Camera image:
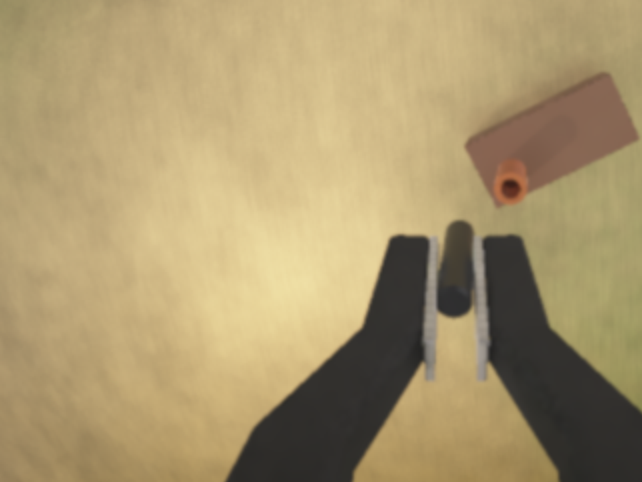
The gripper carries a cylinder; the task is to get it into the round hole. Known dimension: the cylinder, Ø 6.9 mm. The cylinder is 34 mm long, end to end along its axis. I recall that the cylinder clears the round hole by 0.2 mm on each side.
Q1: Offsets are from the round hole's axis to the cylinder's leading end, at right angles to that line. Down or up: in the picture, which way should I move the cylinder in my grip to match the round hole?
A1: down

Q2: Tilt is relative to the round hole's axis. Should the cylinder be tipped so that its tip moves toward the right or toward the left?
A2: Its tip should move toward the right.

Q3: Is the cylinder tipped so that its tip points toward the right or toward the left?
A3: Its tip points toward the left.
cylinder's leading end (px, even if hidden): (459, 232)
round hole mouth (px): (510, 189)
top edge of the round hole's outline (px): (510, 179)
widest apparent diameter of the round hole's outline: 20 px
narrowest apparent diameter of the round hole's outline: 19 px
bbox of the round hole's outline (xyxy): [500, 179, 520, 198]

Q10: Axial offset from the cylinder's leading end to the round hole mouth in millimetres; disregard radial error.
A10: Hard to tell when looking along the axis: roughly 69 to 89 mm. A look from the side would settle it.
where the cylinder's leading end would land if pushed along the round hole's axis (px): (481, 167)
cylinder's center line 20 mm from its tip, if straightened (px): (449, 265)
